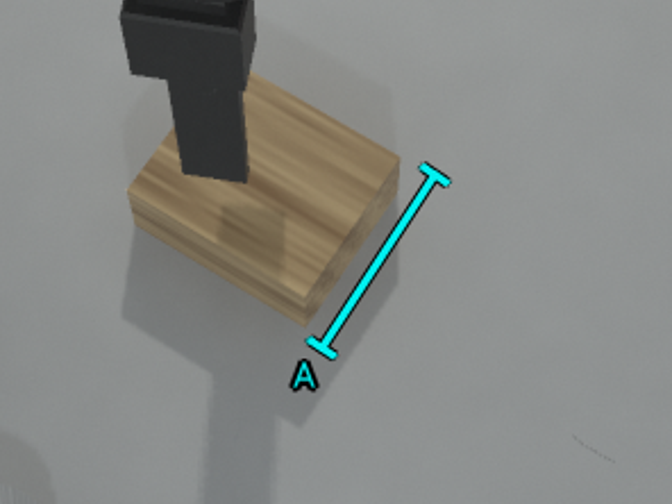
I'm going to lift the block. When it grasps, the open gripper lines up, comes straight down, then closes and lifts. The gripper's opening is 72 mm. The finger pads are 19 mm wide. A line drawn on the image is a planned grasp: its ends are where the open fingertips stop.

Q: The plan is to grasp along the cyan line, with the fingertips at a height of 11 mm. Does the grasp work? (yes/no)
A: no
